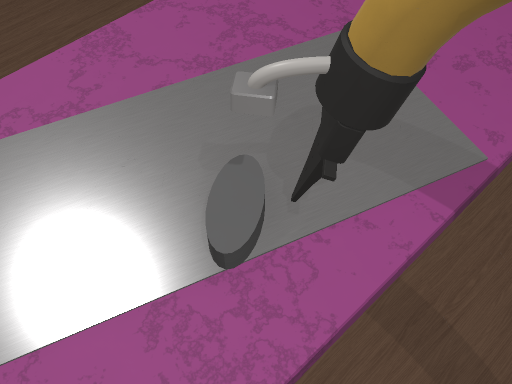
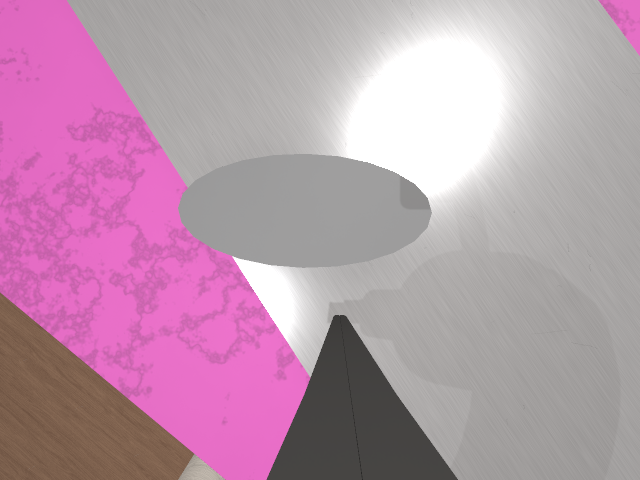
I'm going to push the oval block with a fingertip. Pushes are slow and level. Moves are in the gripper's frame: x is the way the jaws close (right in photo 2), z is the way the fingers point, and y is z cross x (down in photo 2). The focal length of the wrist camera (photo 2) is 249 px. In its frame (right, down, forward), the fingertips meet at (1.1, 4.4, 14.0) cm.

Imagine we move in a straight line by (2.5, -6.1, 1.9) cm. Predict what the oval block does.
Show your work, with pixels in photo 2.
The push goes from (339, 318) to (382, 205).
In photo 2, it goes mostly up.
The center of mass is at (306, 214).
The push's line passes right of the center of mass.
Pushing up, right of the center of mass, turns it counterclockwise.
Answer: It slides, and turns counterclockwise by about 25° (seen from above).

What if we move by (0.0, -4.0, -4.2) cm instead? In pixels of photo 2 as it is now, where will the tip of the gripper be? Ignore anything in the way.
(349, 286)
